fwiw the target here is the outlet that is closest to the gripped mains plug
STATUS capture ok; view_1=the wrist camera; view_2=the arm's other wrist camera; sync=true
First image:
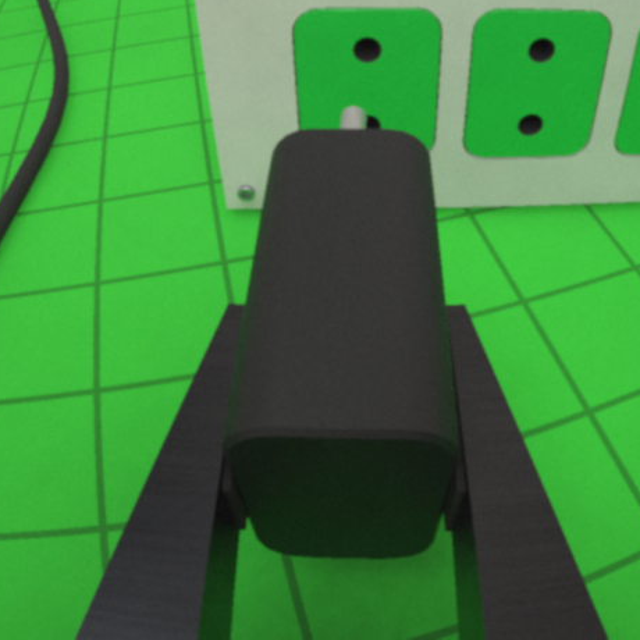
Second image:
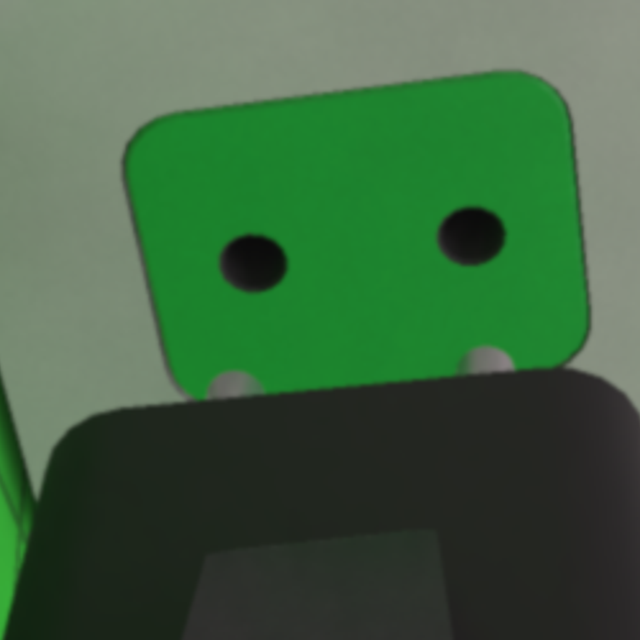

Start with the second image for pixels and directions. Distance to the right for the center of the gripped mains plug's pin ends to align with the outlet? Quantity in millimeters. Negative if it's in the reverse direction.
0.3

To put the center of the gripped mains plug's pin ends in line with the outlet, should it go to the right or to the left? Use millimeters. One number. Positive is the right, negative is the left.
0.3

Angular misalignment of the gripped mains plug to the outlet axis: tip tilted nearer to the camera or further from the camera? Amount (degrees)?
Further, 1°

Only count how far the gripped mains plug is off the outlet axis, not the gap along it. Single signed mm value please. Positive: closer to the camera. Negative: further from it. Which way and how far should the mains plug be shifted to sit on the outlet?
-2.8

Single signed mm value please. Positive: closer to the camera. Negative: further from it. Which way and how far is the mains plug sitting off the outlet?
2.8

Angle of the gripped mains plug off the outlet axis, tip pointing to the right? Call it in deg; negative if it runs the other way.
2

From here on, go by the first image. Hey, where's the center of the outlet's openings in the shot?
(367, 89)

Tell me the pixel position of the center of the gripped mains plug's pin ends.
(353, 157)

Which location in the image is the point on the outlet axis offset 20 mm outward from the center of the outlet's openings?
(368, 144)

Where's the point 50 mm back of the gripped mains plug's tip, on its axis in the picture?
(346, 397)

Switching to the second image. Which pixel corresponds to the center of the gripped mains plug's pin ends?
(360, 379)

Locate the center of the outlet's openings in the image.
(362, 250)

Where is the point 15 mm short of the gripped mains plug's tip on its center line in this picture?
(355, 497)

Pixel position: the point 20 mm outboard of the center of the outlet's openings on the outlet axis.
(364, 379)

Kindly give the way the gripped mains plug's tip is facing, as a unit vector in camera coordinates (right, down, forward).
[0.01, -0.52, 0.85]

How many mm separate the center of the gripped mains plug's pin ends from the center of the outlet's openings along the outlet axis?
24.1 mm

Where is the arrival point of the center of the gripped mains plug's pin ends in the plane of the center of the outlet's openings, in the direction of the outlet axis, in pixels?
(357, 222)

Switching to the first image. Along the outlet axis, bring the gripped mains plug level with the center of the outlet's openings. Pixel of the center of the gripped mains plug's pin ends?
(354, 89)
